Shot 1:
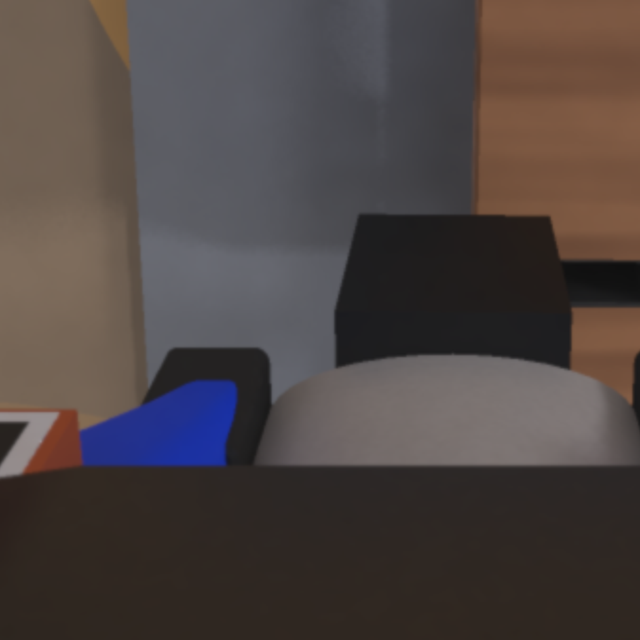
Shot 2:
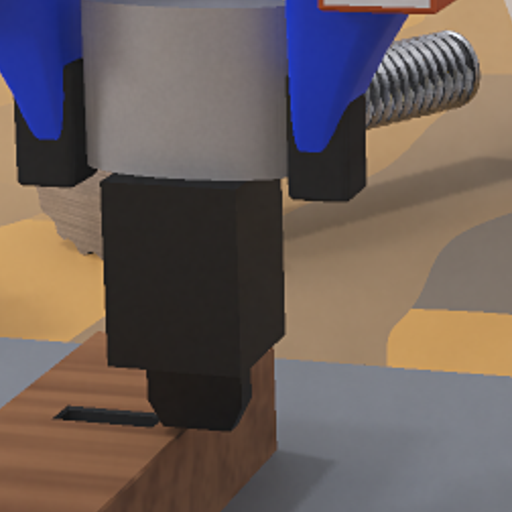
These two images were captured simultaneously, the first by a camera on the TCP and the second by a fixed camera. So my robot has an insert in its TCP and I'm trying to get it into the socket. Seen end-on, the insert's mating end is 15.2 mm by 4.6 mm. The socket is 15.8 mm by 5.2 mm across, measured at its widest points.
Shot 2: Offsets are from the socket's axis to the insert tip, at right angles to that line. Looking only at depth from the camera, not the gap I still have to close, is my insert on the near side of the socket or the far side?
It's on the near side.
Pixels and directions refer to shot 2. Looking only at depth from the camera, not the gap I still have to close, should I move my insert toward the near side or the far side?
Toward the far side.
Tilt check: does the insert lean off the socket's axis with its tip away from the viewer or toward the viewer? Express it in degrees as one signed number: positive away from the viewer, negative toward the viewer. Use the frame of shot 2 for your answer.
0
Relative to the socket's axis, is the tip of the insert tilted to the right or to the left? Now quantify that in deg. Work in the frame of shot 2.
0°
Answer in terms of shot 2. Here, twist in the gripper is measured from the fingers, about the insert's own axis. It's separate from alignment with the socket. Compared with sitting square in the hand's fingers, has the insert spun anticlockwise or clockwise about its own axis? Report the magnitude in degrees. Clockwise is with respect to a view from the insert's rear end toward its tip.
0°
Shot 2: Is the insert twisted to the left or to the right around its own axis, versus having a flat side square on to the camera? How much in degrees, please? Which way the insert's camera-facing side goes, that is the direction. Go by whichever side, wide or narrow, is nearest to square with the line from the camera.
21° left
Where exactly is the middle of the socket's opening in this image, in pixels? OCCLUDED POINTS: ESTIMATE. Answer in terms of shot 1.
[583, 283]
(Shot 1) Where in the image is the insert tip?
[453, 266]
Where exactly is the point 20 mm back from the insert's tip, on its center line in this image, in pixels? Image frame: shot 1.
[453, 331]
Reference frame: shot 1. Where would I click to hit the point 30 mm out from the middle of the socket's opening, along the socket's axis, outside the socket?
[614, 388]
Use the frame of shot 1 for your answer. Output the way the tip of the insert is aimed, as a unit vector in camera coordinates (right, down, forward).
[0.00, -0.28, 0.96]
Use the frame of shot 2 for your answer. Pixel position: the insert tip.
[200, 425]
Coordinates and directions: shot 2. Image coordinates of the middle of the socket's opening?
[109, 416]
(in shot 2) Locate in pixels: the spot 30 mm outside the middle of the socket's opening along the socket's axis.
[100, 230]
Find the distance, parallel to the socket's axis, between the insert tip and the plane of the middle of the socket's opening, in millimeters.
0.7 mm
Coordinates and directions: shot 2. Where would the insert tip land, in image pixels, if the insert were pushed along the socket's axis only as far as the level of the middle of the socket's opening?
[200, 429]
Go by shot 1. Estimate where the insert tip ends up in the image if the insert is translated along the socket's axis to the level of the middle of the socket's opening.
[453, 264]
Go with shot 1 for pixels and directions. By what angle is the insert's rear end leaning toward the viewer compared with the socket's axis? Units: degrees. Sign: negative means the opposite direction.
0
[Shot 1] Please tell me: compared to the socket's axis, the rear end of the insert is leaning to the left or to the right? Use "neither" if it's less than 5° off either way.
neither
